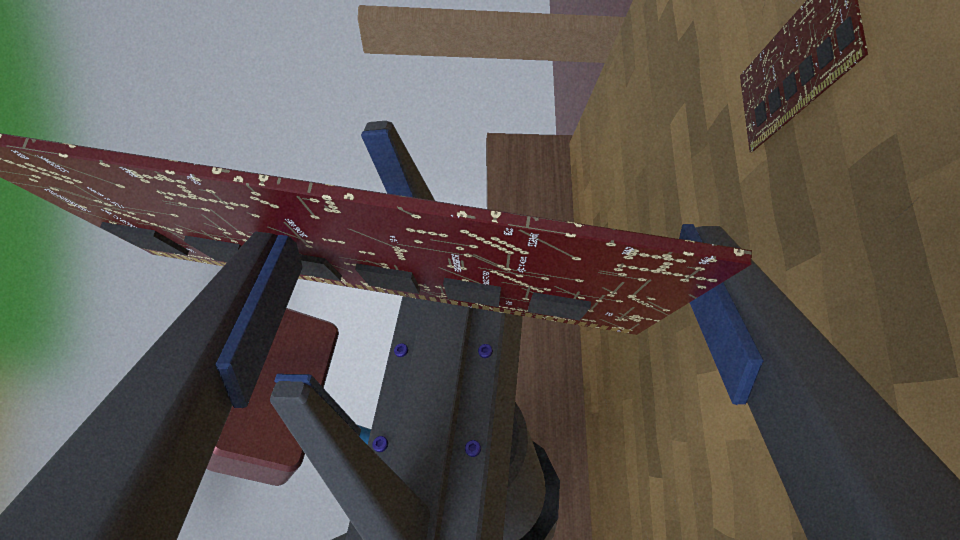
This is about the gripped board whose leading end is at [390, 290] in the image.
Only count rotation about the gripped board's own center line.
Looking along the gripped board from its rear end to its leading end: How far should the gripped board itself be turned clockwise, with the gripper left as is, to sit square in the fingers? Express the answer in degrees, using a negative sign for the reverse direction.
-10.0
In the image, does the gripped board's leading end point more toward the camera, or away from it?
away
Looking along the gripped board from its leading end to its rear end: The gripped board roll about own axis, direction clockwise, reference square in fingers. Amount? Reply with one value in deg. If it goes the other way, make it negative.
-10.0
